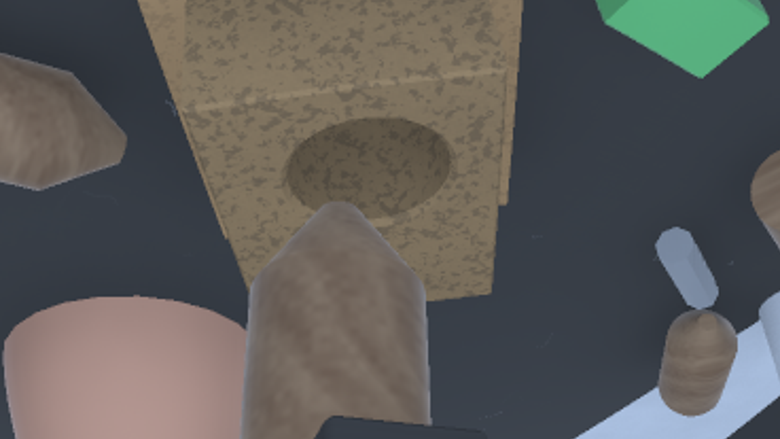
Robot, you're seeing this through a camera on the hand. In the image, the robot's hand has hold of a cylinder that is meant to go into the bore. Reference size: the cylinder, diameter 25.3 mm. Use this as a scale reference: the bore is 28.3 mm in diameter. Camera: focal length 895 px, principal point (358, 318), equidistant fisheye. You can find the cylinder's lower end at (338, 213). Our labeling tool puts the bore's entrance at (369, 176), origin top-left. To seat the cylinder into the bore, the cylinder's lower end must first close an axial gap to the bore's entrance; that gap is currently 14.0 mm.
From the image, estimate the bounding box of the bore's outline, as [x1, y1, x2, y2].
[287, 122, 451, 224]
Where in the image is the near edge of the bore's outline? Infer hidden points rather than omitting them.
(365, 122)
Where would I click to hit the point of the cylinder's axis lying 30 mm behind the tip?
(336, 391)
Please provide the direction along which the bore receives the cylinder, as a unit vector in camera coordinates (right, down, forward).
[-0.09, -0.87, 0.48]
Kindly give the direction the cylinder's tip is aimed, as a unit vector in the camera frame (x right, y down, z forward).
[0.00, -0.86, 0.50]
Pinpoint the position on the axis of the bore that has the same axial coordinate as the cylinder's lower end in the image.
(378, 244)
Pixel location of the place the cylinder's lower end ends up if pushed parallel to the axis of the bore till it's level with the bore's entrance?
(331, 144)
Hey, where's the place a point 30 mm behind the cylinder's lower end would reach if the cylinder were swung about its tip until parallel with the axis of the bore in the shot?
(356, 392)
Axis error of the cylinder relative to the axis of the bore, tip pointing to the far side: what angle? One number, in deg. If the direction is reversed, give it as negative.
1.5
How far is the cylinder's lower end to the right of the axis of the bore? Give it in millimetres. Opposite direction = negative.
-5.7
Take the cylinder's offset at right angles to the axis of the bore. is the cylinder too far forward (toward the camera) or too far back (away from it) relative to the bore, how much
too far forward, 9.8 mm
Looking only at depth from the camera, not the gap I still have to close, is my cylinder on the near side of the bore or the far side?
It's on the near side.
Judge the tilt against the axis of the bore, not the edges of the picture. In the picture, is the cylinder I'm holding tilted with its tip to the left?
No
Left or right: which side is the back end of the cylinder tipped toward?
Left
